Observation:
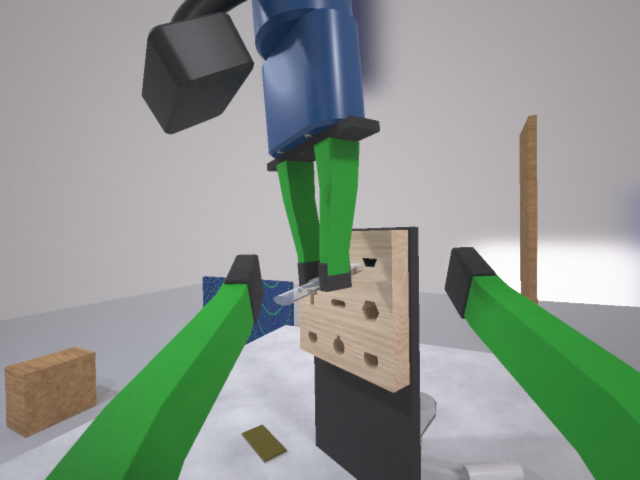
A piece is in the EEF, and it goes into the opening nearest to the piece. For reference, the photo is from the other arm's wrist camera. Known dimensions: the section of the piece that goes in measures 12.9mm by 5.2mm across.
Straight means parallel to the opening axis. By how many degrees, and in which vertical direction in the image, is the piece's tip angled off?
11° up

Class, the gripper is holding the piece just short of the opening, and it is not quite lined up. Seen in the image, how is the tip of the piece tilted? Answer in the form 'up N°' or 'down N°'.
up 11°

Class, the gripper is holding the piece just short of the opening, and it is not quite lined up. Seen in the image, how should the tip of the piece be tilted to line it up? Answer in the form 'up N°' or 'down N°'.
down 11°

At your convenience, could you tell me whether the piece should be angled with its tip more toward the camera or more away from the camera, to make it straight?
Toward

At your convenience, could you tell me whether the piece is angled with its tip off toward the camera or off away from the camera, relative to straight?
Away

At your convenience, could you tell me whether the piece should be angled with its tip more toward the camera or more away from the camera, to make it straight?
Toward

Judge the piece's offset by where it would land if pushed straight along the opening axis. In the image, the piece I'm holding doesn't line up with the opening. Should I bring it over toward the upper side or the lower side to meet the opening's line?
upper

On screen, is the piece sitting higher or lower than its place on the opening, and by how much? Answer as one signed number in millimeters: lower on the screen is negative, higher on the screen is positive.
-1.9 mm

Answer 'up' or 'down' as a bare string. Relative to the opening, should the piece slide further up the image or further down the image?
up
